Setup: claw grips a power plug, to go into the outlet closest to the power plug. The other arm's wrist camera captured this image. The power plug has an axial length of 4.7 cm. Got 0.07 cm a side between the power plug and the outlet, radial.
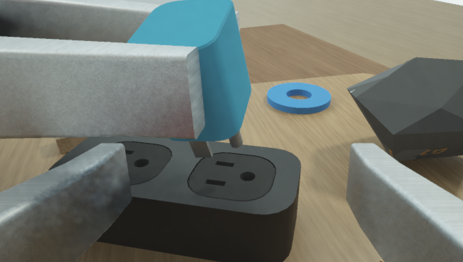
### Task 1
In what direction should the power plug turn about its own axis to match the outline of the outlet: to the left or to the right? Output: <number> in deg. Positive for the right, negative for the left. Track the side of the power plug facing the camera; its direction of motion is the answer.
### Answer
-1

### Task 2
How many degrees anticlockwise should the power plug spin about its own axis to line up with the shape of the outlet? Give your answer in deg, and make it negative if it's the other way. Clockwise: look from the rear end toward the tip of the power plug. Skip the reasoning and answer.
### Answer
-1

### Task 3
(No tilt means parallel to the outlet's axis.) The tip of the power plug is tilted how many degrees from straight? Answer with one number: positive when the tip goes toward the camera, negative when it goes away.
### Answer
-12°

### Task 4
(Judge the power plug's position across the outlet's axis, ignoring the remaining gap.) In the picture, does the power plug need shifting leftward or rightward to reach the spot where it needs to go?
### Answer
It needs shifting rightward.

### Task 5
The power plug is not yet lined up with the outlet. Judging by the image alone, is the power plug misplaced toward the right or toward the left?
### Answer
Toward the left

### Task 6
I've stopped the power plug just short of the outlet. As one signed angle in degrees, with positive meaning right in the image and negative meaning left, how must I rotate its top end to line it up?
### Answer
11°

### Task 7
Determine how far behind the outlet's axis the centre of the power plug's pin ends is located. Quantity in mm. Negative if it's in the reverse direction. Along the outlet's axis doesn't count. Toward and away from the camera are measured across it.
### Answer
+1.6

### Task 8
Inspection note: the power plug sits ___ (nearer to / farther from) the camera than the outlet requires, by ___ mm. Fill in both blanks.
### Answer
Farther from, 1.6 mm

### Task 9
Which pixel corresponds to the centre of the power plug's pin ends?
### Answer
x=221, y=144

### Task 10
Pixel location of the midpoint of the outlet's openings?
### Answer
x=232, y=174

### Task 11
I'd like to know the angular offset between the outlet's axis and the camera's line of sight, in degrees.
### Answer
54°

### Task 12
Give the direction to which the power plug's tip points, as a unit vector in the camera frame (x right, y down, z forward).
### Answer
[0.15, 0.68, 0.72]

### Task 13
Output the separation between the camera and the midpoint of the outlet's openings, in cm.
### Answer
13.5 cm

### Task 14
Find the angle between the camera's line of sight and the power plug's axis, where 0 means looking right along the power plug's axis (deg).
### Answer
48°

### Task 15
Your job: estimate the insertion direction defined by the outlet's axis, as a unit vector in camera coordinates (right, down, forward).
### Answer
[-0.02, 0.84, 0.55]

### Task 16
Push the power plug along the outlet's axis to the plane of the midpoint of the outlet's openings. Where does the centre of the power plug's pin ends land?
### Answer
x=223, y=172

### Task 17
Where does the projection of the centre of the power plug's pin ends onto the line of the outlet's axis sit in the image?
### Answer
x=231, y=146
